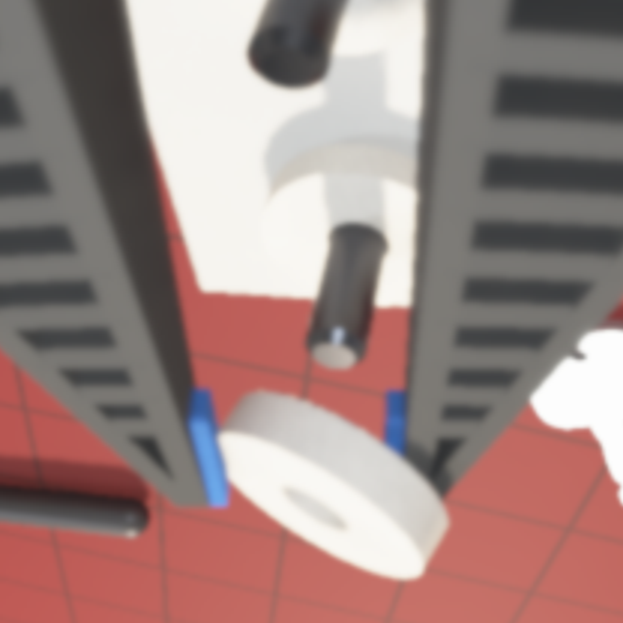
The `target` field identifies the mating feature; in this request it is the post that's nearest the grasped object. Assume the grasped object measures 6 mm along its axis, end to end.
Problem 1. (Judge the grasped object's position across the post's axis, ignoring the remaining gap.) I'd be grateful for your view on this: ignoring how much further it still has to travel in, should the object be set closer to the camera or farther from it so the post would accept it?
farther

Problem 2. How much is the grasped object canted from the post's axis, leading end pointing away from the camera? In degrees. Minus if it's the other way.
-9.9

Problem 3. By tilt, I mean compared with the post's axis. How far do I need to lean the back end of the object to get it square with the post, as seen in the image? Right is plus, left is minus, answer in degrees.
19.7°

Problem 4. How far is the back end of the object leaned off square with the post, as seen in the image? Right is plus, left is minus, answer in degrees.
-19.7°
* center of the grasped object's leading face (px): (342, 465)
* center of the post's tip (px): (333, 356)
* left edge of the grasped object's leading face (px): (239, 405)
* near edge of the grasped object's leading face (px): (346, 419)
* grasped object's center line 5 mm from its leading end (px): (320, 499)
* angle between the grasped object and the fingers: 96.7°
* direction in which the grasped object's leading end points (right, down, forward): [0.52, -0.83, 0.22]
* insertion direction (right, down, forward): [0.19, -0.90, 0.40]
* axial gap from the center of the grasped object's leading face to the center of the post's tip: 20.6 mm
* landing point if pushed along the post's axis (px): (369, 329)
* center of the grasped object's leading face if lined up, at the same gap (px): (304, 488)
